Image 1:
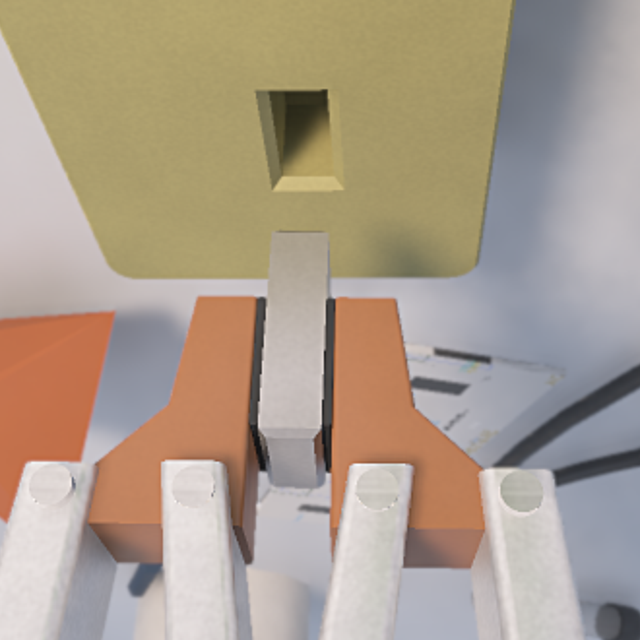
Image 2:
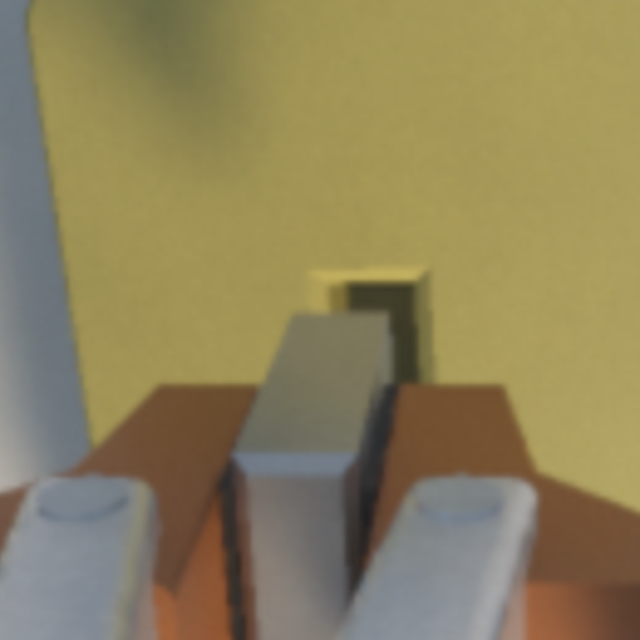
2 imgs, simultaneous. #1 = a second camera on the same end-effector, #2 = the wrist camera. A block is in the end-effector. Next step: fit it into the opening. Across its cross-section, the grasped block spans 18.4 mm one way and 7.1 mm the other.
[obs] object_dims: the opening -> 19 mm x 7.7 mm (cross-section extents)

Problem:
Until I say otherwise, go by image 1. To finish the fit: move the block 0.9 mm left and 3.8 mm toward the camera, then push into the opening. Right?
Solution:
Yes. It's already straight, so go ahead.
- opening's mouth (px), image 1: (302, 143)
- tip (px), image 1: (303, 265)
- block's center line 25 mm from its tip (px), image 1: (294, 443)
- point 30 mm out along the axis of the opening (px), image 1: (293, 337)
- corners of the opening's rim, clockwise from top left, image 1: (267, 98), (327, 97), (334, 184), (281, 185)
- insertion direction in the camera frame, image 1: [0.02, -0.86, 0.50]
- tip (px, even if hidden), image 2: (347, 422)
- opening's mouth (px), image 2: (376, 388)
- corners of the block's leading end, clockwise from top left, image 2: (306, 319), (378, 319), (385, 520), (317, 520)
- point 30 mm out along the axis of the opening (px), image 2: (339, 544)
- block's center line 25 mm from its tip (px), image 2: (307, 581)
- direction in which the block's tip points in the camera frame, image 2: [-0.01, -0.37, 0.93]
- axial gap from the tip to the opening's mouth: 17.3 mm
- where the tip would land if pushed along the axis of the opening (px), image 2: (367, 348)
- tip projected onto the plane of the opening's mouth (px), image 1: (308, 160)
